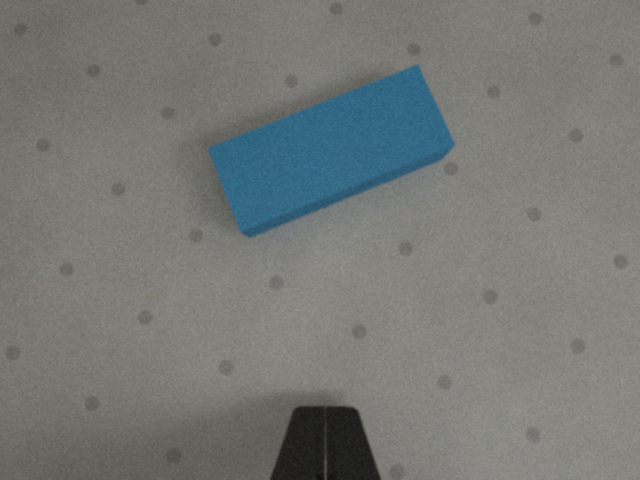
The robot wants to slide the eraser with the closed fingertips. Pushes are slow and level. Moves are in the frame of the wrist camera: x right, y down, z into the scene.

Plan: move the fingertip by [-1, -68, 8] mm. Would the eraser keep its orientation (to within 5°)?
No.
